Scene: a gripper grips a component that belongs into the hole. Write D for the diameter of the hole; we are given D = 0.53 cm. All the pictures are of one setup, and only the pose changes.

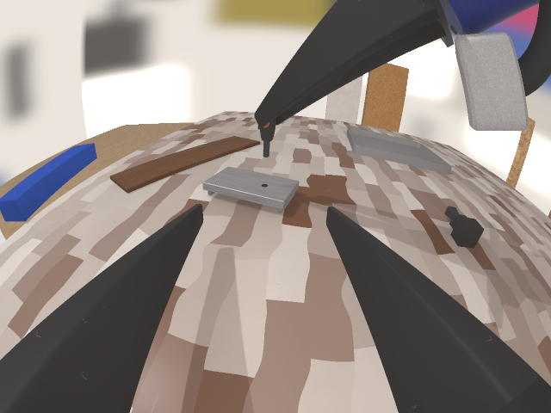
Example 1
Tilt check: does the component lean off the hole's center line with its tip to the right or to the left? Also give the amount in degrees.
0°
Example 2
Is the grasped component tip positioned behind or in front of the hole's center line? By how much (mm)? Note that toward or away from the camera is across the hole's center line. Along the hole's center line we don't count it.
0.0 mm
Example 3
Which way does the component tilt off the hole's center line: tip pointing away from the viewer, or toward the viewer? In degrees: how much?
0°
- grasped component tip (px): (266, 156)
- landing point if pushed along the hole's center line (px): (264, 185)

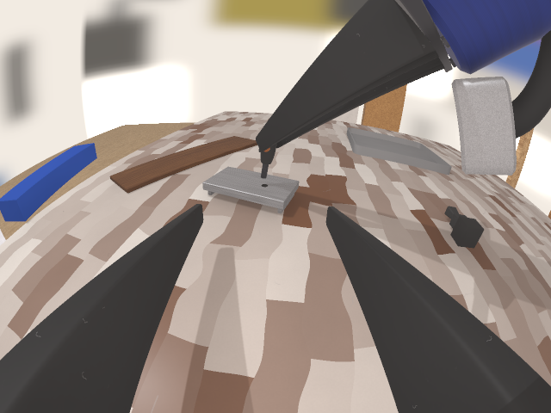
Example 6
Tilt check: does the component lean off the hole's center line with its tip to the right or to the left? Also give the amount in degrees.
left, 6°
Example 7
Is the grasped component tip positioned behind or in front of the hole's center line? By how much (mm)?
behind, 1.4 mm
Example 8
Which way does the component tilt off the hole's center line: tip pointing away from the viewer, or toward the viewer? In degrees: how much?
away, 2°
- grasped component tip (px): (263, 177)
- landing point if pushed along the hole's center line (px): (263, 184)

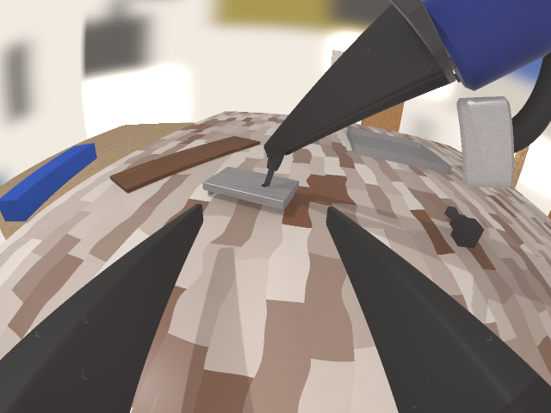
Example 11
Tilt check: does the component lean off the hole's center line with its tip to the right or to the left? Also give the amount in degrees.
left, 15°
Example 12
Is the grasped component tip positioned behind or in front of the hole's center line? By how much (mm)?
in front, 3.6 mm
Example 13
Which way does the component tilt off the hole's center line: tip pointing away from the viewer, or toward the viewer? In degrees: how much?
toward, 15°
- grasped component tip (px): (266, 185)
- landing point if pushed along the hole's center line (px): (266, 187)

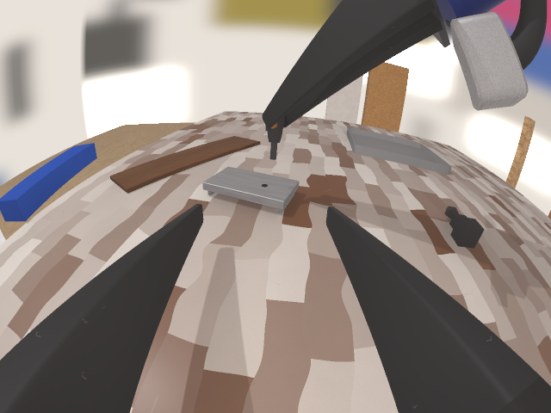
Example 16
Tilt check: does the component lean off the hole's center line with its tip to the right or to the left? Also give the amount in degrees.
0°
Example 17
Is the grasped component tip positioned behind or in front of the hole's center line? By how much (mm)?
in front, 3.0 mm
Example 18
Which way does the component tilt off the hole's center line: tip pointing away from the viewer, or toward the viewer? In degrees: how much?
toward, 8°
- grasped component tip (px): (273, 159)
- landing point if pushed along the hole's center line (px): (271, 187)

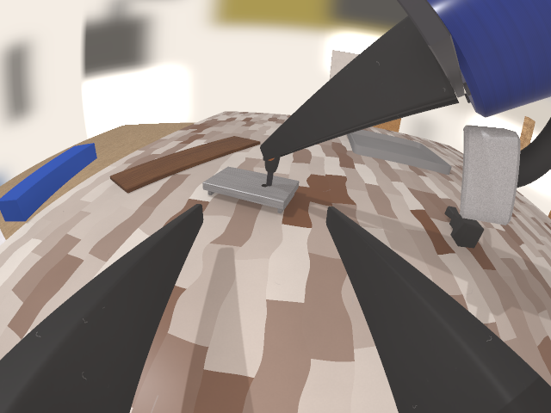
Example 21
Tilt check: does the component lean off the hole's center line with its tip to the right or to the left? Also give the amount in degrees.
left, 3°
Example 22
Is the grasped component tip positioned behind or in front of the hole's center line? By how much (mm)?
behind, 0.1 mm
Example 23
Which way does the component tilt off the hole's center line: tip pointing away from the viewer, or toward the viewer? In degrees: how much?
away, 4°
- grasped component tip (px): (268, 184)
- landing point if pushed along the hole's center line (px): (268, 185)

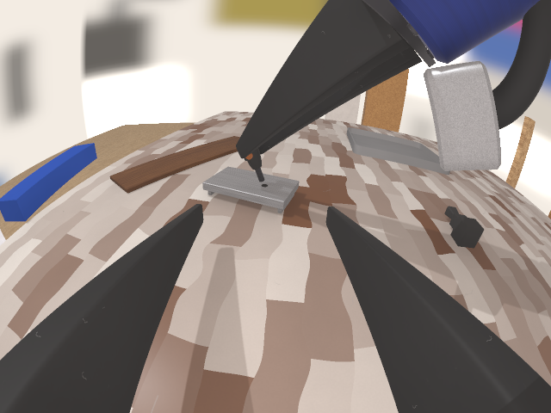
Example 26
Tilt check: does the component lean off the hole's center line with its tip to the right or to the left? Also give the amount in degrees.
right, 19°
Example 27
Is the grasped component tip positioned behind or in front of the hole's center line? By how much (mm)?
behind, 2.4 mm
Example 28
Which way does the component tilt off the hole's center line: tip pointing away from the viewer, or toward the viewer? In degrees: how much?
away, 8°
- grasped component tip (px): (261, 180)
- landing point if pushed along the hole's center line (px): (261, 184)

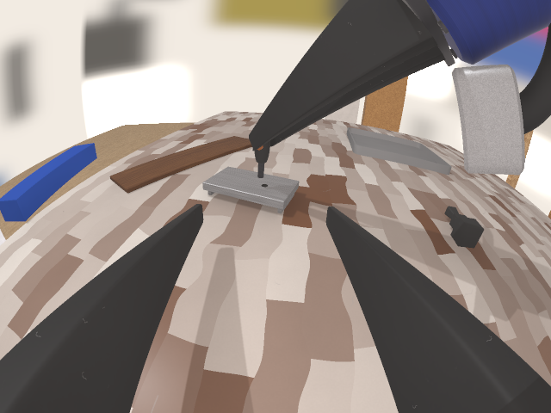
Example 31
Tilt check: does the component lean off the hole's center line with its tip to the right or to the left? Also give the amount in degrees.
left, 1°
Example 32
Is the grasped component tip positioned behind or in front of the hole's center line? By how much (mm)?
in front, 4.2 mm
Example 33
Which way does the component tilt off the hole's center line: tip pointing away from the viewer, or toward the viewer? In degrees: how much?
away, 1°
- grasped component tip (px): (260, 177)
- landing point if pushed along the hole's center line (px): (260, 187)
